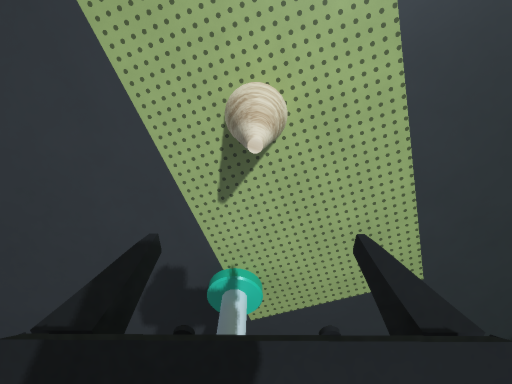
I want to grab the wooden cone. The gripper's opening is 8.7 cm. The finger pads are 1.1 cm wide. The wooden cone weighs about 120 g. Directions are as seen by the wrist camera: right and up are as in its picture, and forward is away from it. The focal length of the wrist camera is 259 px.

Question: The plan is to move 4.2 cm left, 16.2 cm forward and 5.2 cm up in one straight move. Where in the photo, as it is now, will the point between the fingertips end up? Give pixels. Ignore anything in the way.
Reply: (217, 164)

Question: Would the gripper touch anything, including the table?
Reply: No
